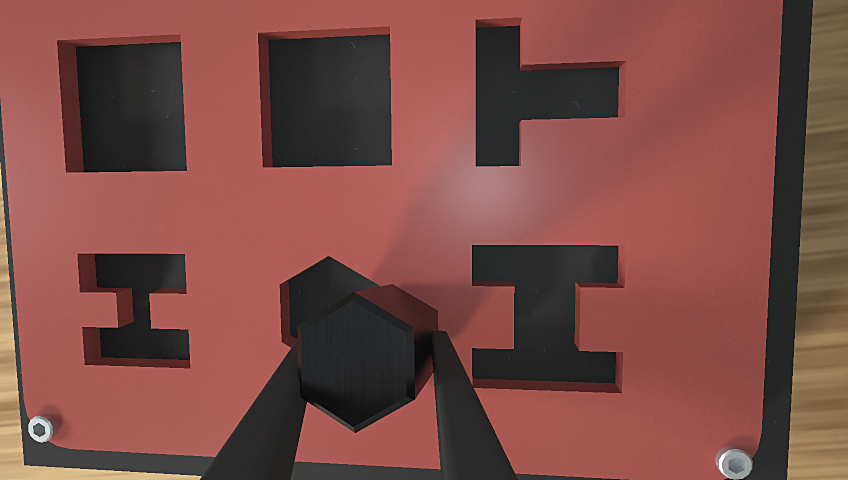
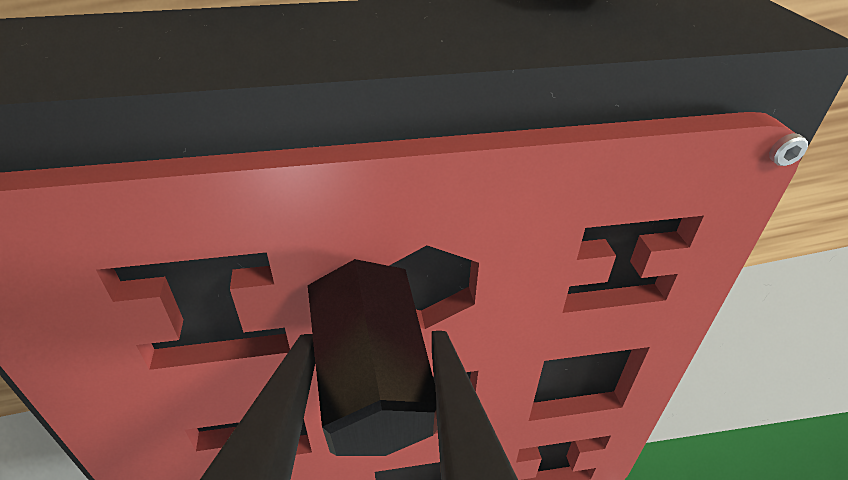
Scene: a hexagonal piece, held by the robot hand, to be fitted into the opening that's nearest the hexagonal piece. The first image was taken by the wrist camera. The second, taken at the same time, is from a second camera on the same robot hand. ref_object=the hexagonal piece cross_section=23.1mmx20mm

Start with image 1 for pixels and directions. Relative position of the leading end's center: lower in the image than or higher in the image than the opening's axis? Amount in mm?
4.1 mm lower
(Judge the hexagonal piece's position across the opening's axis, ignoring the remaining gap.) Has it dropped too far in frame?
Yes
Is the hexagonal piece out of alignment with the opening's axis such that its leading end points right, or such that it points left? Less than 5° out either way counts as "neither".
neither
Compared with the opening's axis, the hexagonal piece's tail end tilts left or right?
left
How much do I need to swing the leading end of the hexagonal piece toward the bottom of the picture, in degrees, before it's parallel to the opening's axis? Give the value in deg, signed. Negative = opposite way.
-7.7
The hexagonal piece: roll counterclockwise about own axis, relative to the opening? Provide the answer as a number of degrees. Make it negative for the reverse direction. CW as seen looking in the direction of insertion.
1.3
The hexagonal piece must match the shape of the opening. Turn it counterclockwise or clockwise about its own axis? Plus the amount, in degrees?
1.3° clockwise
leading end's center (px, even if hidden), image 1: (394, 336)
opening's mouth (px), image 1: (329, 314)
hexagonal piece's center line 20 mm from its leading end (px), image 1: (371, 351)
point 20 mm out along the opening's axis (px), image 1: (301, 339)
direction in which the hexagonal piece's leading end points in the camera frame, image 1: [0.18, 0.04, 0.98]
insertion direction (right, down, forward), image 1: [0.13, -0.09, 0.99]
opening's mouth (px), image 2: (425, 290)
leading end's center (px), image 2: (358, 289)
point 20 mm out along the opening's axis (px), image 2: (443, 364)
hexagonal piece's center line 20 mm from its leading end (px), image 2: (373, 374)
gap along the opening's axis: 1.5 mm
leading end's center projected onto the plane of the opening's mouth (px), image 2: (357, 284)
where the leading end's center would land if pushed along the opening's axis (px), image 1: (395, 334)
